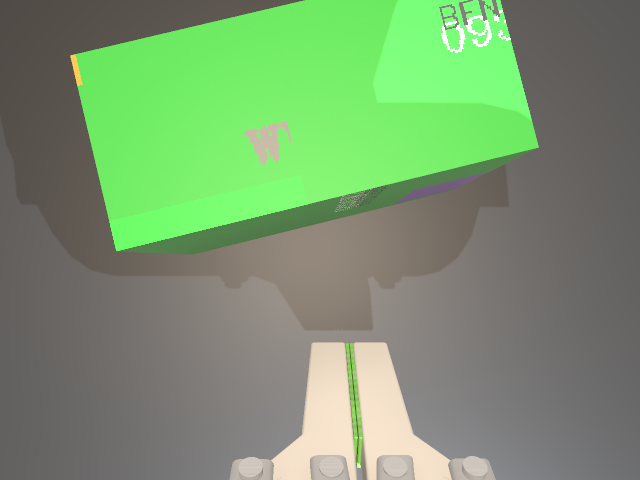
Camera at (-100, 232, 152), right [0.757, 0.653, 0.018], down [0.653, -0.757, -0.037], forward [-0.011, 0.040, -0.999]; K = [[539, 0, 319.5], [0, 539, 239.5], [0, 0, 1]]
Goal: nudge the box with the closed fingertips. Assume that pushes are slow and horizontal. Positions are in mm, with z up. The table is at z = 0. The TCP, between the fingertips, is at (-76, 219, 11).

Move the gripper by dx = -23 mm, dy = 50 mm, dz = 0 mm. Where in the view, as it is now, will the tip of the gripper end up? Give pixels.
(404, 154)

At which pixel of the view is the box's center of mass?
(306, 139)

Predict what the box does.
It slides, and turns counterclockwise by about 25° (seen from above).
